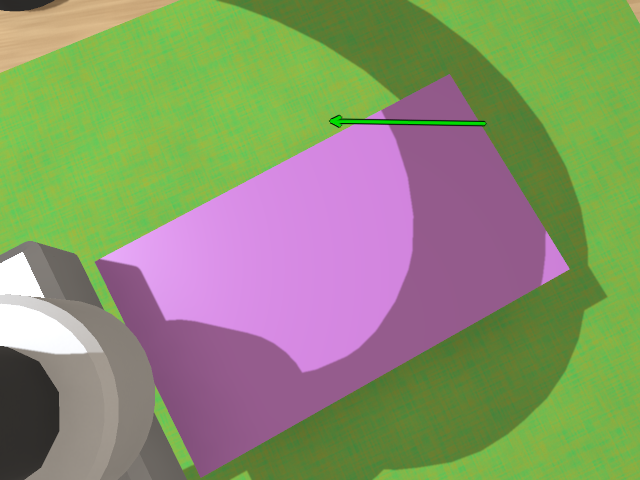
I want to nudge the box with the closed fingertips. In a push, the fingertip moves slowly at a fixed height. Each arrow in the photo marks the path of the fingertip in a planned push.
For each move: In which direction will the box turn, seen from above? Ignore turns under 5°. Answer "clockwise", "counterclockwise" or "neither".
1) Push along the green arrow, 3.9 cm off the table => counterclockwise
